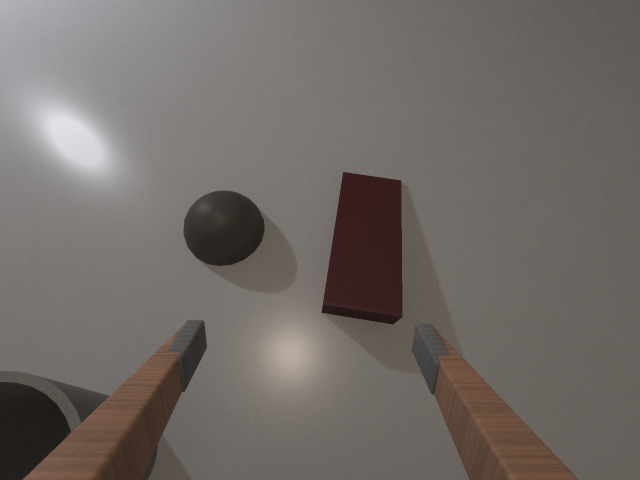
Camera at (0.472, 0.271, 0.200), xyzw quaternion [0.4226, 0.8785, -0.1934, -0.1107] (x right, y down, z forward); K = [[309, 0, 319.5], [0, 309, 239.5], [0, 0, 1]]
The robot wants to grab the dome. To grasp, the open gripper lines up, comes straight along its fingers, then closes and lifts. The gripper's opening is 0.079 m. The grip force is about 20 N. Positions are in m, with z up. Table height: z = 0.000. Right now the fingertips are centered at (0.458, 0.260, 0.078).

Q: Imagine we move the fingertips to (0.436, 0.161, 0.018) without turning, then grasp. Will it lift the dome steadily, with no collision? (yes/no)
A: no

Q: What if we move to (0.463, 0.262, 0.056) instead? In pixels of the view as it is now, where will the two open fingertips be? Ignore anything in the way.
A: (216, 355) and (397, 357)

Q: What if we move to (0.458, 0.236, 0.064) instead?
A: (178, 304) and (358, 307)

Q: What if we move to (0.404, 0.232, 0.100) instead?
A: (243, 171) and (439, 176)

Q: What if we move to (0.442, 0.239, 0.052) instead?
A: (216, 289) and (377, 291)

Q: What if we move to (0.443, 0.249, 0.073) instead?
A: (218, 289) and (405, 292)

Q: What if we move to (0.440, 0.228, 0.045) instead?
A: (208, 276) and (359, 279)

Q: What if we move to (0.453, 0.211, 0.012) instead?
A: (189, 293) and (318, 295)

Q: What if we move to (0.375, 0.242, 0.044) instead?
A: (307, 210) and (440, 213)
